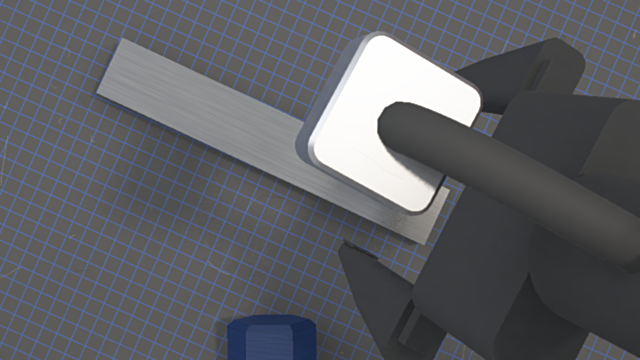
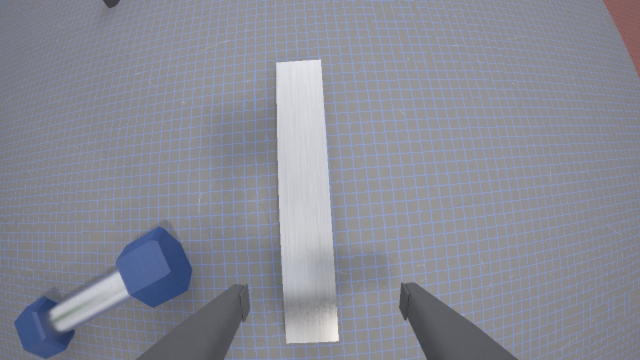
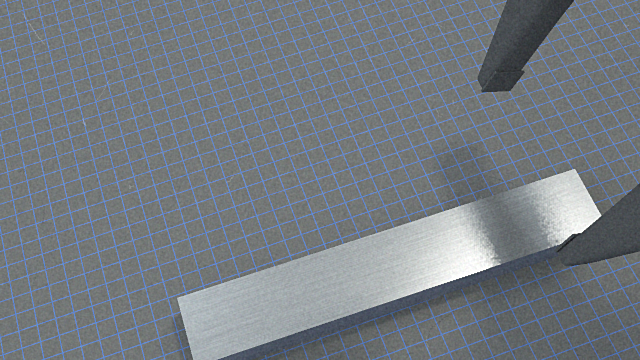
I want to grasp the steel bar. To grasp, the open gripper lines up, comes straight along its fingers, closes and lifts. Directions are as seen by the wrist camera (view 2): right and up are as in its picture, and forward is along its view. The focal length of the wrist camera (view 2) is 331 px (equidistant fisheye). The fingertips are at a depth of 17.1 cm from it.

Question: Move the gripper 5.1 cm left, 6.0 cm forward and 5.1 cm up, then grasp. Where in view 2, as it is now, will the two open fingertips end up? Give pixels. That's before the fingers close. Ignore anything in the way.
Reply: (197, 197) and (309, 197)

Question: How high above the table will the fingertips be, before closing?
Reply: 0.6 cm

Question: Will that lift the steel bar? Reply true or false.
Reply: false
